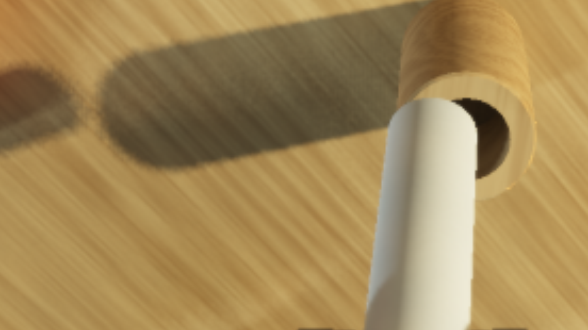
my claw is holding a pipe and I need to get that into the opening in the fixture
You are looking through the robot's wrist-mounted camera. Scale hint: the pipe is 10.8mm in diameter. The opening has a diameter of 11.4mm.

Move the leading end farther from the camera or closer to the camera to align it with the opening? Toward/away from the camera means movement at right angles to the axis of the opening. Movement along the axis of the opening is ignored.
Farther
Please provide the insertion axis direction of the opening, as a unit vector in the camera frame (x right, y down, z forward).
[-0.02, -0.54, 0.84]
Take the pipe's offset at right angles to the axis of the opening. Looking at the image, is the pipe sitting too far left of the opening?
Yes
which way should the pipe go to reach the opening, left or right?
right
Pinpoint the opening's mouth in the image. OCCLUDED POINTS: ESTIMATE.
(465, 140)
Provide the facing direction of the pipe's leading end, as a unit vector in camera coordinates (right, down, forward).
[0.02, -0.69, 0.73]
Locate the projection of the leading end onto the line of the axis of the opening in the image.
(466, 165)
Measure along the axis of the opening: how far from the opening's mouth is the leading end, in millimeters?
7.6 mm
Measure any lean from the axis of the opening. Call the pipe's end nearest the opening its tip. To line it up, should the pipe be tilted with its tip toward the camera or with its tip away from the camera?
Tilt it 11° with its tip away from the camera.
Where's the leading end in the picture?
(432, 135)
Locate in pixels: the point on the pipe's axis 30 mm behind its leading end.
(419, 300)
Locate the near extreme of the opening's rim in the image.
(465, 98)
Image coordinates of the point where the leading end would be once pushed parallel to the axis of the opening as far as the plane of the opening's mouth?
(432, 110)
